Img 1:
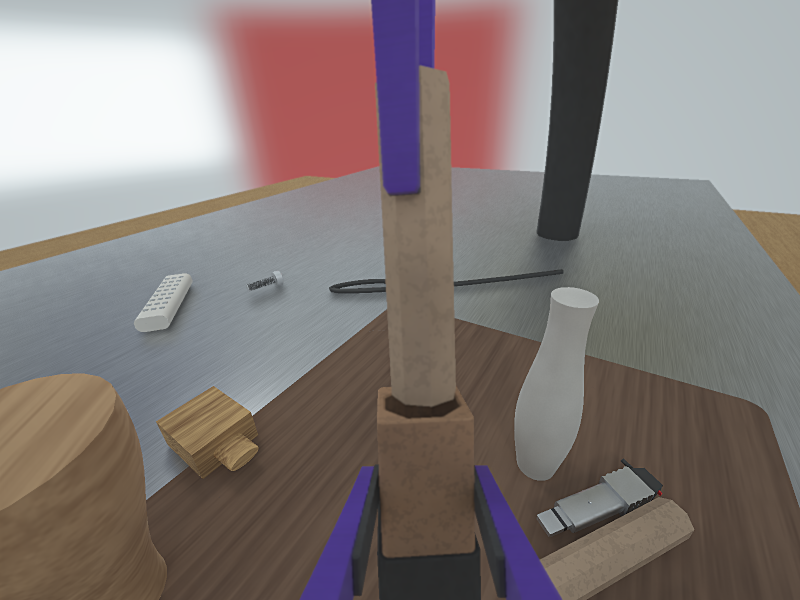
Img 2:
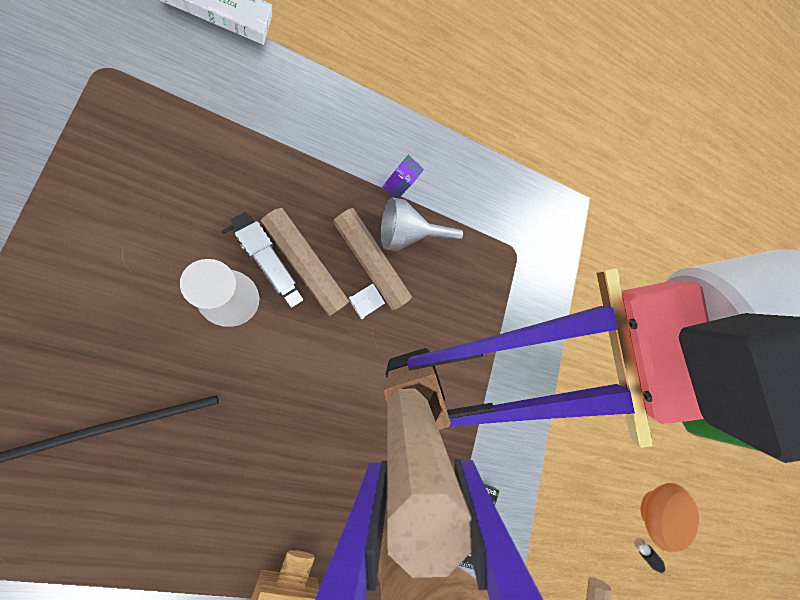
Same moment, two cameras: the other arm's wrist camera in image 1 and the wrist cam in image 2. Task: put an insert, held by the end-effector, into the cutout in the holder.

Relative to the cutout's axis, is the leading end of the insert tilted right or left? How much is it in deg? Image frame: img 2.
3° left

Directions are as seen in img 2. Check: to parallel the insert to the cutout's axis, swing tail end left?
yes

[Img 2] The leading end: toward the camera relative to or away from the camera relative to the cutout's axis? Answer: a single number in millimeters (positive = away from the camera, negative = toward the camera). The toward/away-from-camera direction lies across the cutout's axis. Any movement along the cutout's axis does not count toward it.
-0.3
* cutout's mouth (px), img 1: x=421, y=400
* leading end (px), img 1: x=424, y=391
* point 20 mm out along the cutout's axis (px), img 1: x=419, y=333
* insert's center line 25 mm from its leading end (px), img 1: x=421, y=310
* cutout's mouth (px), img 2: x=417, y=408
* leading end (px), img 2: x=407, y=408
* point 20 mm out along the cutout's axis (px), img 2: x=418, y=424
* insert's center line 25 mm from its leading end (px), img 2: x=411, y=429
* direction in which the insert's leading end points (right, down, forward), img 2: [-0.02, -0.02, 1.00]
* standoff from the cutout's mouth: 1.1 mm
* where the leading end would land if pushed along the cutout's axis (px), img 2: x=407, y=407
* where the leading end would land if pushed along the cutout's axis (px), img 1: x=424, y=394

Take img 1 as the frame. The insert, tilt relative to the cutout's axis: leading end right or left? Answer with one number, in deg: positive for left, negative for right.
-1

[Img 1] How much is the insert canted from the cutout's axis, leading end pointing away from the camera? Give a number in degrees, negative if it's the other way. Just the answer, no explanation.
3

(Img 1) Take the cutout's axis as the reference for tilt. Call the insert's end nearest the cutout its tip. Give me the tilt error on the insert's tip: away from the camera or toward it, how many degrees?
Away from the camera, 3°
